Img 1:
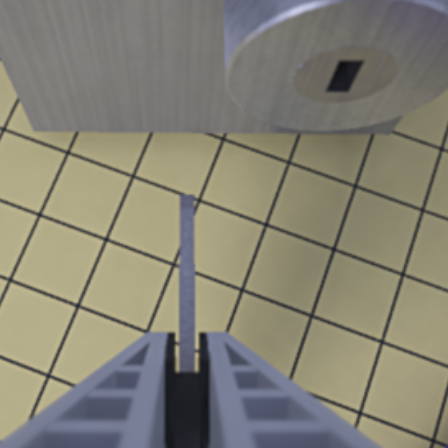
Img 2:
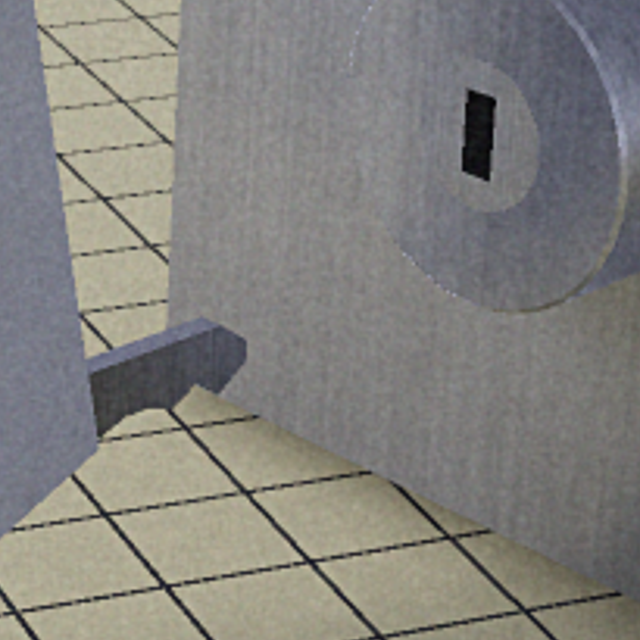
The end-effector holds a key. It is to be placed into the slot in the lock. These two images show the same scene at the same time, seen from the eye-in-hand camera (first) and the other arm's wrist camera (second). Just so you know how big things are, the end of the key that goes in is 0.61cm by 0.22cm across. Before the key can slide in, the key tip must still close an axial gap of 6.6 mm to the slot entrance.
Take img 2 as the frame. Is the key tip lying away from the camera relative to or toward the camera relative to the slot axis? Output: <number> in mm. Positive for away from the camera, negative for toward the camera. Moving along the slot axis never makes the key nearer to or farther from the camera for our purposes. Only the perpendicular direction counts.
27.4

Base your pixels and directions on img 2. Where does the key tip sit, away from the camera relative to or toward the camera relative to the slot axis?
Away

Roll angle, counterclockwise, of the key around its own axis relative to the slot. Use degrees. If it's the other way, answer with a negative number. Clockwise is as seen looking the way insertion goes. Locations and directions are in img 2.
1

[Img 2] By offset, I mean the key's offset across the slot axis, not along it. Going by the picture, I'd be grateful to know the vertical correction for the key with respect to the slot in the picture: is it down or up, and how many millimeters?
Up, 9.2 mm

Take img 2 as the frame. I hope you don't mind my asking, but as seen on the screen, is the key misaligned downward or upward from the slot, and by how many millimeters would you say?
Downward, 9.2 mm
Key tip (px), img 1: [187, 196]
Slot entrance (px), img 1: [344, 76]
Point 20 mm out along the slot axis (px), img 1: [353, 237]
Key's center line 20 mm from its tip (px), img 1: [187, 328]
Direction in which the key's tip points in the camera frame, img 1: [0.00, -0.98, 0.22]
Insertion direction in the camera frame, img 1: [0.00, -0.98, 0.22]
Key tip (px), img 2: [236, 346]
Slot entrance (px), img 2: [479, 134]
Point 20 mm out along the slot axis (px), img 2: [297, 196]
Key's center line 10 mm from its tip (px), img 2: [146, 379]
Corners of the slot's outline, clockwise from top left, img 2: [467, 87], [496, 98], [490, 182], [461, 170]
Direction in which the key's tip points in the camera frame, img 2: [0.73, -0.17, 0.67]
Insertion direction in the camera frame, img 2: [0.73, -0.17, 0.67]
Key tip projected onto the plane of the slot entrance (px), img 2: [293, 325]
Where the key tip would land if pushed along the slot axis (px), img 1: [187, 156]
